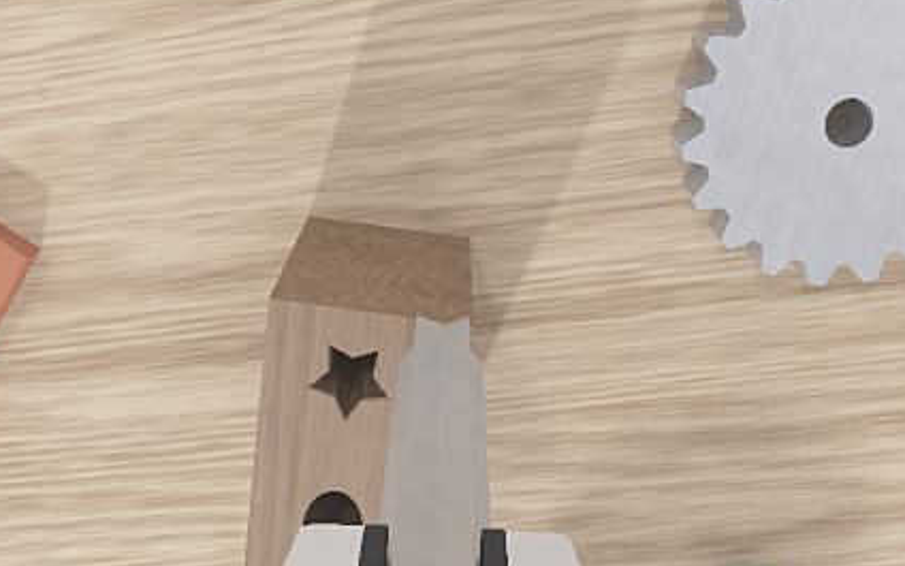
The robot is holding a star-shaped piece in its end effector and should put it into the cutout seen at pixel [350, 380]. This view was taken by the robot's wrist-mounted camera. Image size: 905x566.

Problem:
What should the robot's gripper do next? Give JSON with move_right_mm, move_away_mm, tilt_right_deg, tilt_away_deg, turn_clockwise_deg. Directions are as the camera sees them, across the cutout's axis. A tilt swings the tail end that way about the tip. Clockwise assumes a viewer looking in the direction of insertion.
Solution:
{"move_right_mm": -12.1, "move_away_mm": 11.0, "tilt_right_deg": 0, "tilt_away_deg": 0, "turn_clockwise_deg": 6}
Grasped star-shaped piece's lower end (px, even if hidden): (441, 348)
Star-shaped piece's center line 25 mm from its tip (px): (439, 409)
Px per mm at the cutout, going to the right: 6.8
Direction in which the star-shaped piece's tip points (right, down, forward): [0.06, -0.41, 0.91]
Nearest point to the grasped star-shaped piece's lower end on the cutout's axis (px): (343, 411)
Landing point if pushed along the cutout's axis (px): (442, 320)
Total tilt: 0.0°
